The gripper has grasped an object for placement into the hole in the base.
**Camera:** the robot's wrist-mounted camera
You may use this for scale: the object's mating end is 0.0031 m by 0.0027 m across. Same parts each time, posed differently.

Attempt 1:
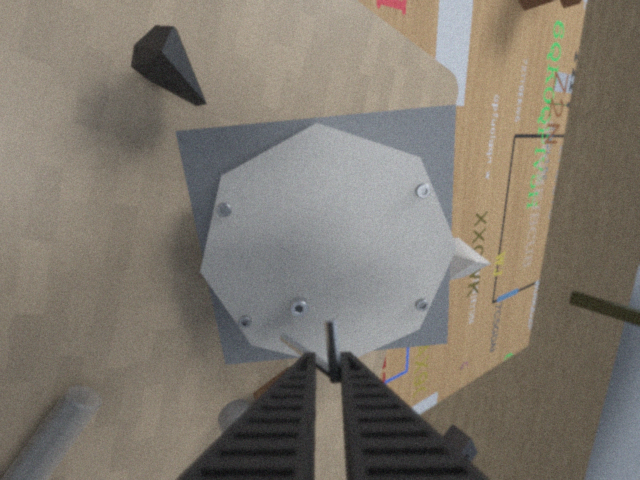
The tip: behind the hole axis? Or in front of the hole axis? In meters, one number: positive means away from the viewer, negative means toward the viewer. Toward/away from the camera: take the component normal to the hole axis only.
-0.0053

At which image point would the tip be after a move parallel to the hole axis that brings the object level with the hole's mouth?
[288, 297]

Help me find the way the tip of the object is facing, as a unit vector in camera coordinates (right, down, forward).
[-0.43, 0.02, 0.90]

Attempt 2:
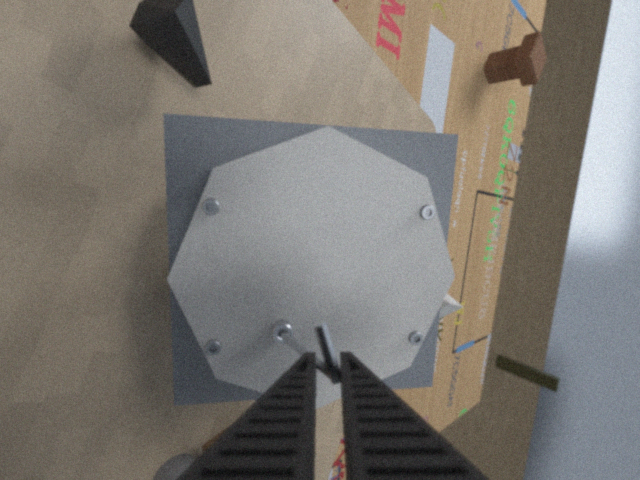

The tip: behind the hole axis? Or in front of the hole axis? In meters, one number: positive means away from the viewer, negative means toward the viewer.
-0.0026

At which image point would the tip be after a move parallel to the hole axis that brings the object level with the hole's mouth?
[283, 327]

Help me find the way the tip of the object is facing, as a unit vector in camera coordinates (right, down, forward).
[-0.42, 0.02, 0.91]

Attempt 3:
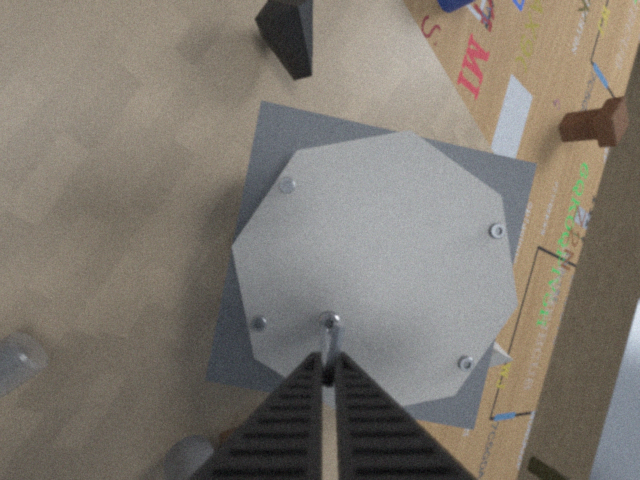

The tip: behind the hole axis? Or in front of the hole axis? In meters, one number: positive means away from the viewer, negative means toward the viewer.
0.0002

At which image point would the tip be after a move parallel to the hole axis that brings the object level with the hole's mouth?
[322, 326]

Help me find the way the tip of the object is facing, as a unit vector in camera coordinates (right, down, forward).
[-0.03, -0.05, 1.00]

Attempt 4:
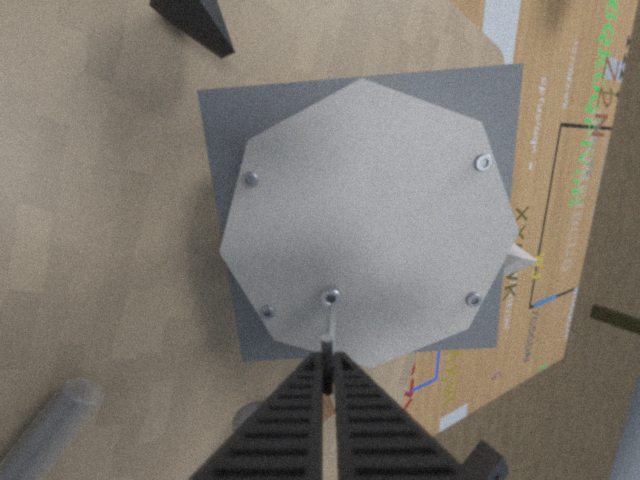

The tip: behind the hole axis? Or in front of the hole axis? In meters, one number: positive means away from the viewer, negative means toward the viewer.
-0.0011

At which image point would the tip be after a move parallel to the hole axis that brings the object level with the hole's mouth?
[330, 296]

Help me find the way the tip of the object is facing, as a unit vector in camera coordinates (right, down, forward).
[0.05, -0.30, 0.95]
